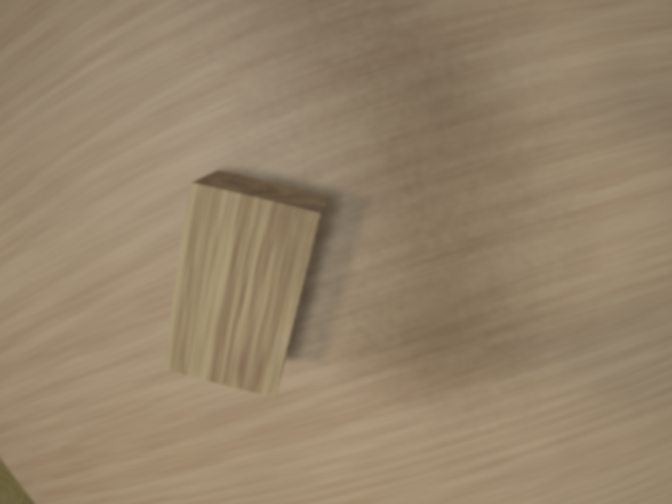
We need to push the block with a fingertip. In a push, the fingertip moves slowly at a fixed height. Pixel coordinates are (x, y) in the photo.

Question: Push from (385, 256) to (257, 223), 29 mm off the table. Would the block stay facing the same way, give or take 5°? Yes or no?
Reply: No
